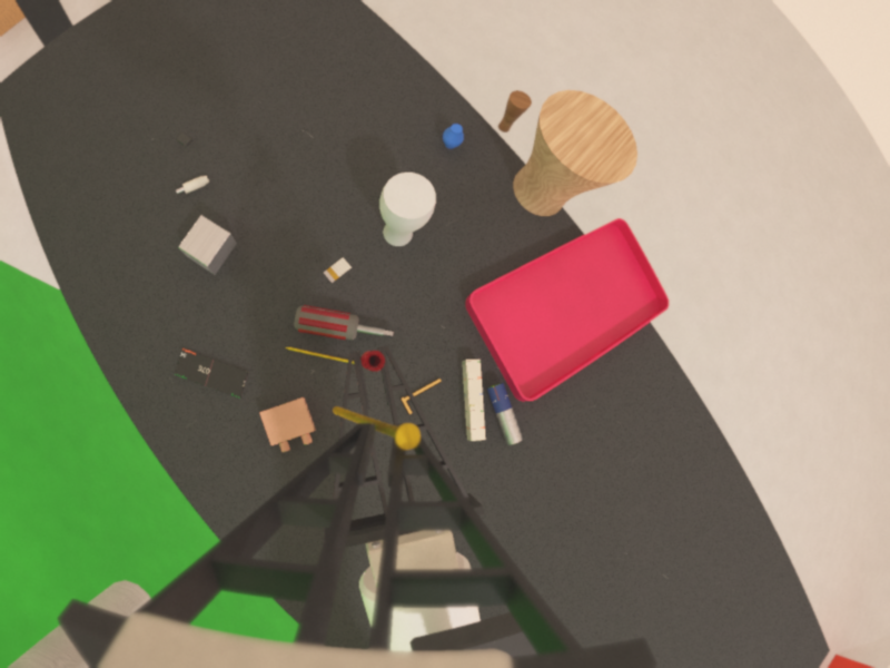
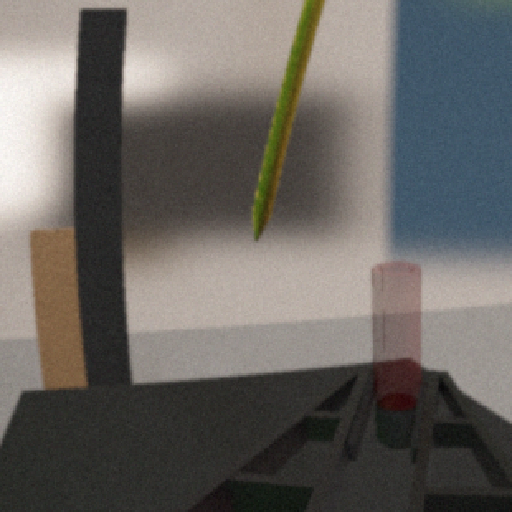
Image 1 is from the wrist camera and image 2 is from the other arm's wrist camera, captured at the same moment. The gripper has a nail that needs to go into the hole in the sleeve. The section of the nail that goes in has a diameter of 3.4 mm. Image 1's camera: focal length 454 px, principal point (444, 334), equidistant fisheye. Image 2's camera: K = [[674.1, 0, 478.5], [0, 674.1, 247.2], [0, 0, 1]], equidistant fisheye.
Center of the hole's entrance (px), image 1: (374, 360)
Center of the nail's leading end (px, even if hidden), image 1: (333, 409)
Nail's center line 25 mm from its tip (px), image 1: (349, 415)
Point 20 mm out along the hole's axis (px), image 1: (378, 361)
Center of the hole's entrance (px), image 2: (396, 266)
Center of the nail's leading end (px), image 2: (256, 241)
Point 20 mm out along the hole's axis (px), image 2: (397, 164)
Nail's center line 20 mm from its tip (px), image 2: (281, 129)
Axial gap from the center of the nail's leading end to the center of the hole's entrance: 8.5 mm
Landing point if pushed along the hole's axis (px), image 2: (258, 288)
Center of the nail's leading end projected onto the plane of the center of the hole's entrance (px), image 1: (333, 407)
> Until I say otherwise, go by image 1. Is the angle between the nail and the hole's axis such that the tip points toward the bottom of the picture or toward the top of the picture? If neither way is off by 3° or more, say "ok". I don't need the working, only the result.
ok
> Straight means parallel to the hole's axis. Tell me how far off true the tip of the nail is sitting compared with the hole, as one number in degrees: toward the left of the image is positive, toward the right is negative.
15°
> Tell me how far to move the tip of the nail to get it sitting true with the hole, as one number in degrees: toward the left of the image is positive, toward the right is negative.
-15°
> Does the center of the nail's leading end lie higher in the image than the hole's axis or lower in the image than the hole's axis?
Lower
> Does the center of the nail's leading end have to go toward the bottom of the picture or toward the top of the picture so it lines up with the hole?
Up
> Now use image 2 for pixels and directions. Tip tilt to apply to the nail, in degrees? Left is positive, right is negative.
-14°
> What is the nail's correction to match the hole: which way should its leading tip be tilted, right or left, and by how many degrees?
Right, 14 degrees
